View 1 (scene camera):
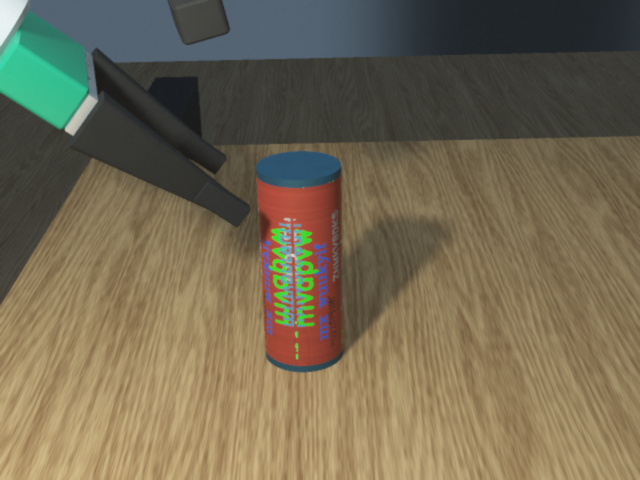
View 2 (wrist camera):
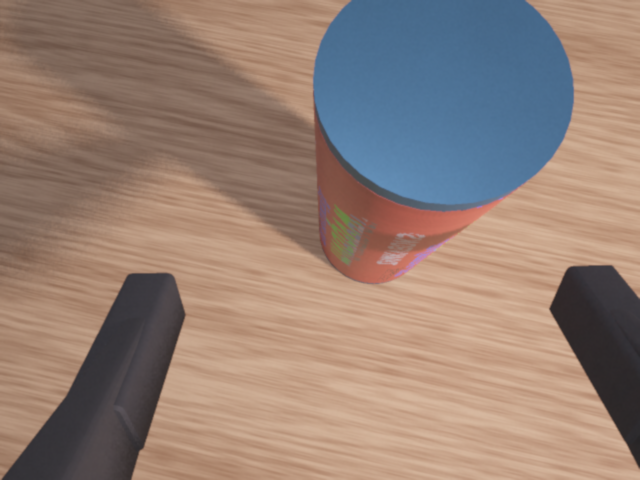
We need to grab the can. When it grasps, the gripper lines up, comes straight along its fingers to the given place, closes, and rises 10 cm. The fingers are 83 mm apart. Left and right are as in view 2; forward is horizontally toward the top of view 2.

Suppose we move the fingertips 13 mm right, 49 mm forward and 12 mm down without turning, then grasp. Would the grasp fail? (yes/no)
no

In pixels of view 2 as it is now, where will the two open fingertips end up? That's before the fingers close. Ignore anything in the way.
[254, 117] and [560, 111]

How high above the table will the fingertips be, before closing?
106 mm

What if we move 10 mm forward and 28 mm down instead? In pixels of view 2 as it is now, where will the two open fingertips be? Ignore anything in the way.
[214, 267] and [502, 262]

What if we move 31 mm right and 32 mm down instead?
[322, 304] and [606, 299]

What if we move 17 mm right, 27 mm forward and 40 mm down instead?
[276, 221] and [533, 217]

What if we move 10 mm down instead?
[194, 298] and [534, 293]
